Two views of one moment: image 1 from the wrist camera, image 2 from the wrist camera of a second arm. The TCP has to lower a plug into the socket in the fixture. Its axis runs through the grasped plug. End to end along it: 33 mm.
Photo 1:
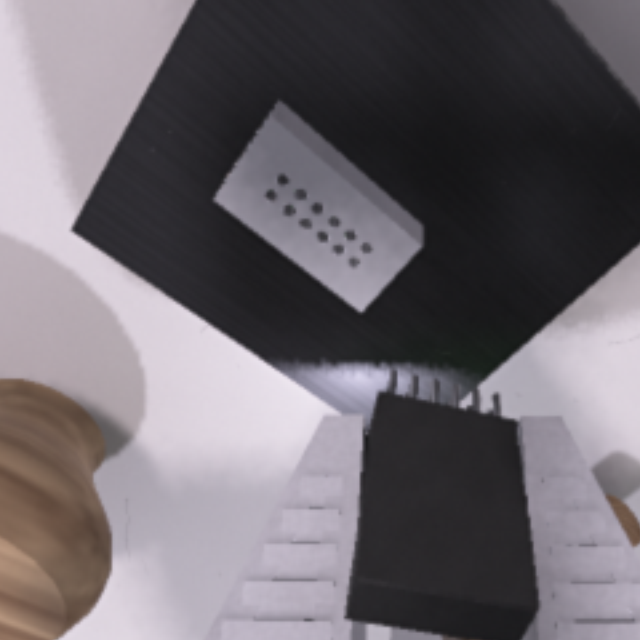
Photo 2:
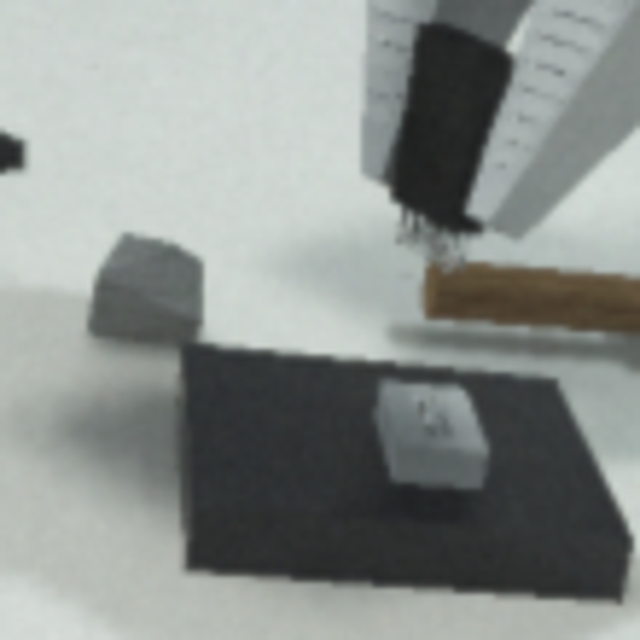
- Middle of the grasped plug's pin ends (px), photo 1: [442, 393]
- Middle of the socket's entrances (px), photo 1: [319, 223]
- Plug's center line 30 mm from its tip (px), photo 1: [441, 586]
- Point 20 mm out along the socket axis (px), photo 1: [295, 303]
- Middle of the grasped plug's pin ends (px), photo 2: [430, 256]
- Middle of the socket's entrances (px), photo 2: [433, 415]
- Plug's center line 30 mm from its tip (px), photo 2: [462, 60]
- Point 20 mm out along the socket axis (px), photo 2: [455, 284]
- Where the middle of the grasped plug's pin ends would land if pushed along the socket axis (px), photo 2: [413, 361]
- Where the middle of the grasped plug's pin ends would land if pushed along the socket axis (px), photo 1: [443, 320]

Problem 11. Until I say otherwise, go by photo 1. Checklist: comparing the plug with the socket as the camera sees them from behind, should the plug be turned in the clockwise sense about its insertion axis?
Yes

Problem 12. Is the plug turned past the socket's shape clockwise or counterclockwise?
counterclockwise

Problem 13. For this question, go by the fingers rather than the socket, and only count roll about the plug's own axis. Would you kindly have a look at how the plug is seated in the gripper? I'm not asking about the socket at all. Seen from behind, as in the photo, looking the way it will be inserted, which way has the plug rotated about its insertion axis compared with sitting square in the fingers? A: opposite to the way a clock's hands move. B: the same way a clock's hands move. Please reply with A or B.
B

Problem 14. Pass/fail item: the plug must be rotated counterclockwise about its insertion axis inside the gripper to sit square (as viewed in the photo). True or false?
True

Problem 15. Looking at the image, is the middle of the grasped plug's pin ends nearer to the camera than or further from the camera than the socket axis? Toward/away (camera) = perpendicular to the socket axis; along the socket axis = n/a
Further

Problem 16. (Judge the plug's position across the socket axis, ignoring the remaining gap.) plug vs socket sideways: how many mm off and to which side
17.6 mm, right

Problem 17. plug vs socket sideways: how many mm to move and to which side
17.6 mm, left

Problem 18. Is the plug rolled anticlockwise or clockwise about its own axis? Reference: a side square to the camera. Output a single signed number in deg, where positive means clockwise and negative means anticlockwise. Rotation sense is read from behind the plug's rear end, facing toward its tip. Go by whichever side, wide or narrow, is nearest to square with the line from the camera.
14

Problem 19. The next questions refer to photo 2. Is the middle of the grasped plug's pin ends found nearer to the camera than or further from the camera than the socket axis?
Further

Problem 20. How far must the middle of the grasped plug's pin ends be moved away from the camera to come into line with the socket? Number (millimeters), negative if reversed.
-20.2
